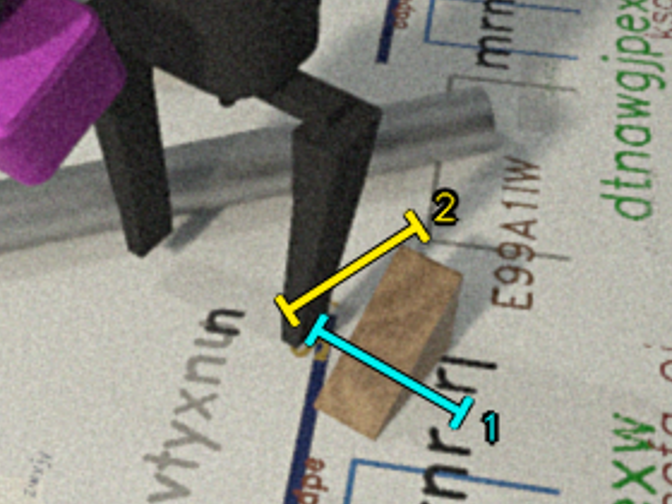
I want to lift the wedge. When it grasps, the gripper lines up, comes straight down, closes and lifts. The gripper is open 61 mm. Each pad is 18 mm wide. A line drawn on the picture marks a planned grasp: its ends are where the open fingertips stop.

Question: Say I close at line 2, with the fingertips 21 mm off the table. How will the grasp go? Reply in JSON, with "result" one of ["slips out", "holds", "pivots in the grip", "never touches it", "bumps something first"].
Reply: {"result": "never touches it"}
